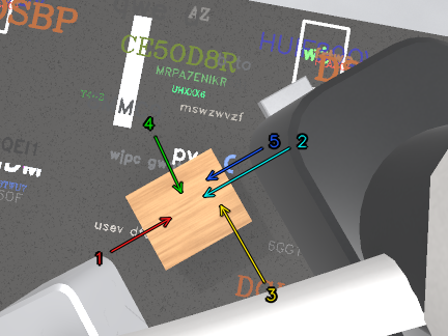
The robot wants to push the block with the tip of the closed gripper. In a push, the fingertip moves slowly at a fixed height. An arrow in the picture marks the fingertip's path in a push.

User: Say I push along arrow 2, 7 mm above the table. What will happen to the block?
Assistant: It slides along with almost no turn.
